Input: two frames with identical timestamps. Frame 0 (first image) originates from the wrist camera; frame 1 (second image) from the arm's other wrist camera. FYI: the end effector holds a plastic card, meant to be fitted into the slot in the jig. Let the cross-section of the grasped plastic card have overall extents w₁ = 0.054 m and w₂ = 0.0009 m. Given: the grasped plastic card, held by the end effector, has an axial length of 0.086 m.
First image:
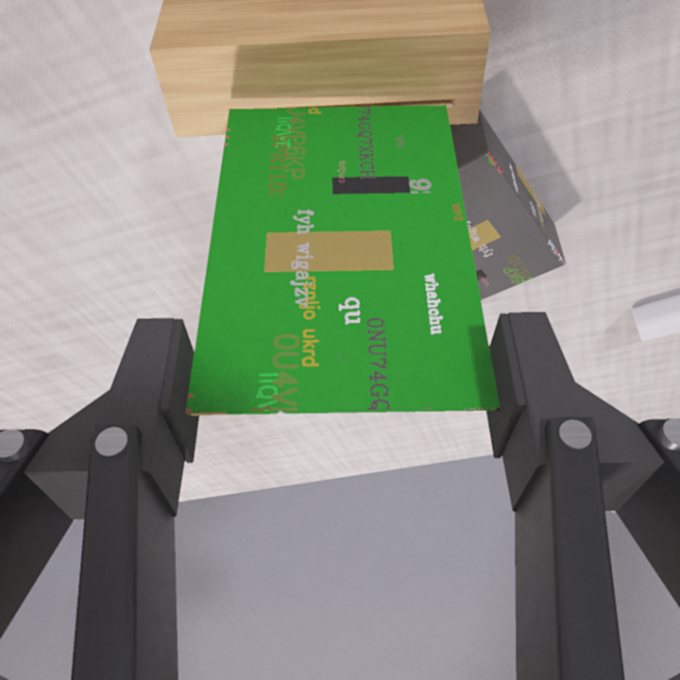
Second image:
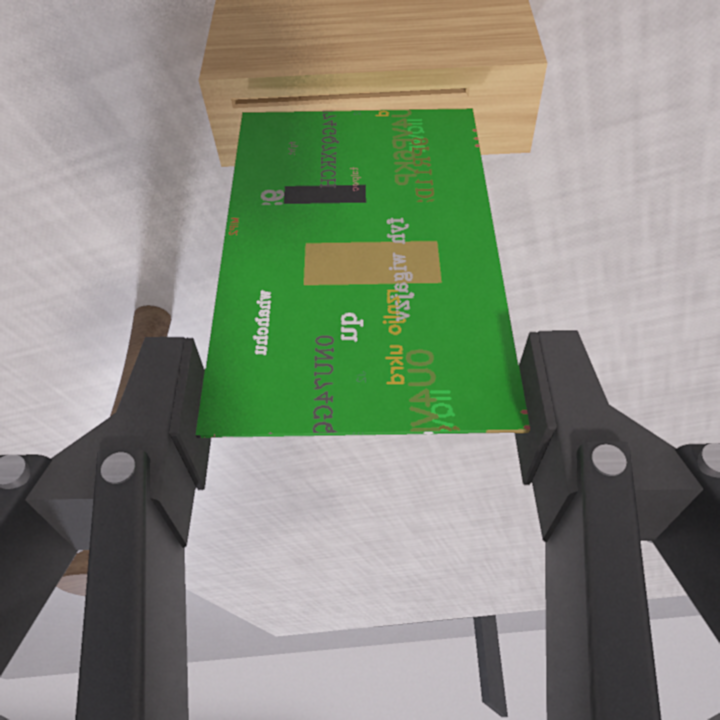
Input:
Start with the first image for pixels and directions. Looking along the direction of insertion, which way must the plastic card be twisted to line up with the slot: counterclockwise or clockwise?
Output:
counterclockwise
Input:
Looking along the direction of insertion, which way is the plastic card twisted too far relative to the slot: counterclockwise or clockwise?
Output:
clockwise
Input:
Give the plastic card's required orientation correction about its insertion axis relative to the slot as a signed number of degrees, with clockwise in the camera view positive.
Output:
-2°
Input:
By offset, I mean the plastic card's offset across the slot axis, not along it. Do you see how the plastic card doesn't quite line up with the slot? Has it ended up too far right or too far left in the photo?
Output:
It's ended up too far left.
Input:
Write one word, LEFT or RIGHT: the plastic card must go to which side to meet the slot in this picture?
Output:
RIGHT
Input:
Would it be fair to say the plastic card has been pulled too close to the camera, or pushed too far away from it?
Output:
pulled
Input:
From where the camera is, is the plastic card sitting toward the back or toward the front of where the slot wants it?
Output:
front
